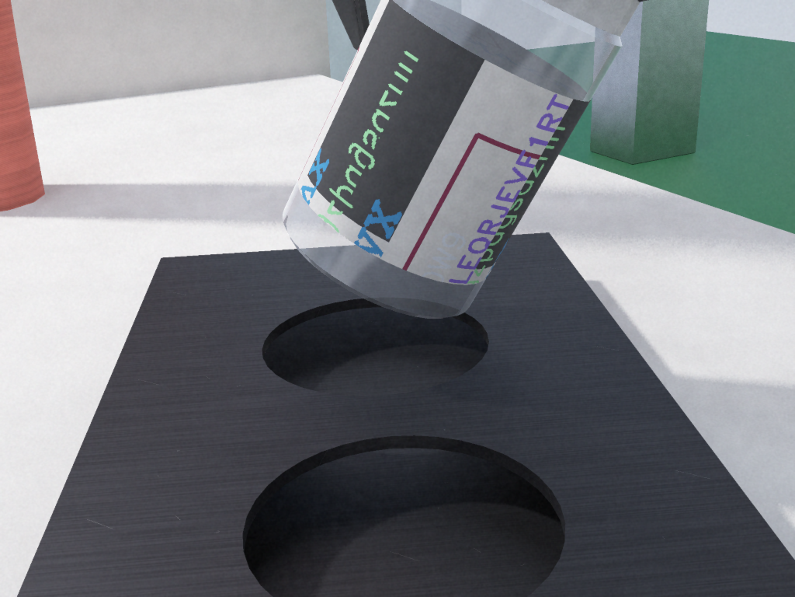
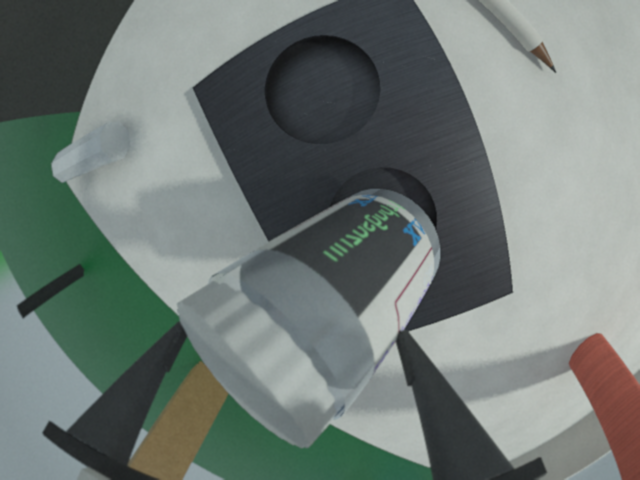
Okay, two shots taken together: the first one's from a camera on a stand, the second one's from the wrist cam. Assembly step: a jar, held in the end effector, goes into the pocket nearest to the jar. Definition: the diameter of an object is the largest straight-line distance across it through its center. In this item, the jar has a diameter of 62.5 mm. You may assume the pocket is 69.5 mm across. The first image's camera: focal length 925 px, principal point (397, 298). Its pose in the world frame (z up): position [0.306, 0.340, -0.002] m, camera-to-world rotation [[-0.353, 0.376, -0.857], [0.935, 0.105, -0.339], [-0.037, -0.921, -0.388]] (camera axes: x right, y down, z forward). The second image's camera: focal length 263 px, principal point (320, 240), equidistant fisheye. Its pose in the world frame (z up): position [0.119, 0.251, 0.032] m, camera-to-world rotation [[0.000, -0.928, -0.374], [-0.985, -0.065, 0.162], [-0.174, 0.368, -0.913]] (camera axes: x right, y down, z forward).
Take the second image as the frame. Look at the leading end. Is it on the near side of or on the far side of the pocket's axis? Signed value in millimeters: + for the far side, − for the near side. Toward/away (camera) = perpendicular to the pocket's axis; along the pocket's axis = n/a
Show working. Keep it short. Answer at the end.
The second image: leading end at (384, 244), pocket at (383, 223)
The first image: leading end at (376, 260), pocket at (375, 341)
Let g be the gap along the axis, d the offset away from the second image's camera, and s the offset to the right in the second image
s ≈ -0.8 mm
In the second image it looks 11.4 mm out along the axis: 0.31 g + 0.95 d + 0.01 s = 11.4
In the first image it looks 24.2 mm out along the axis: 0.9 g + 0.42 d + 0.08 s = 24.2
Solving: g = 25.2 mm, d = 3.8 mm
So: 3.8
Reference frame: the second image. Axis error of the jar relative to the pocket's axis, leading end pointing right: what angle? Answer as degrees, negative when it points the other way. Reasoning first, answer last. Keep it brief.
Leading end at (384, 244)
50 mm back along its center line: (331, 296)
If it were straight, that would be at (391, 296)
The difference has a component of 61.5 px left
At about 2.59 px/mm, that's 61.5 / 2.59 = 23.7 mm
Its rear end leans asin(23.7 / 50) = 28° that way, so its leading end points right
So: 28
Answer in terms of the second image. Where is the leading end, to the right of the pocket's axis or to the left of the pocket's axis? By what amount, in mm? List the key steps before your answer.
Leading end at (384, 244), pocket at (383, 223)
Gap along the axis ≈ 25.1 mm
Pushed straight in, it lands at (382, 229)
Its miss has a component of 1.2 px left
Scale that way ≈ 1.59 px/mm
Offset = 1.2 / 1.59 = 0.8 mm
So: left, 0.8 mm
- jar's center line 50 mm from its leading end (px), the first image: (453, 112)
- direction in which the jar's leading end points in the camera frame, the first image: [-0.44, 0.81, 0.39]
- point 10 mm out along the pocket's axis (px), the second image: (383, 228)
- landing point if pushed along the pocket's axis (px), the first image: (379, 336)
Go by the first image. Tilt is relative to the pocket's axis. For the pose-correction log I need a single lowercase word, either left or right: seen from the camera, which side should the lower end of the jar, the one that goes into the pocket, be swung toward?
right
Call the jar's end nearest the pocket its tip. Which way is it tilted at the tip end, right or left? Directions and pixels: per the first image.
left
